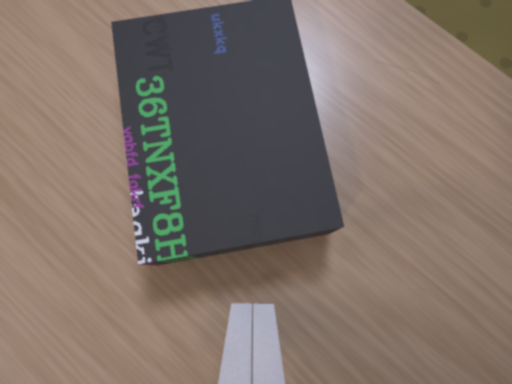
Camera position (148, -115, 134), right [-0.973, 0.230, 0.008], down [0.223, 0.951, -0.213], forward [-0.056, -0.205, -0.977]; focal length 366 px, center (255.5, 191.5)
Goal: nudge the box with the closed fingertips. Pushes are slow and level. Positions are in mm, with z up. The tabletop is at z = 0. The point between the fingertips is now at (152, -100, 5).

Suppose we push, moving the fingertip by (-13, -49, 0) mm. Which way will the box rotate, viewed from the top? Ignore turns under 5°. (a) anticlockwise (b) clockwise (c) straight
a
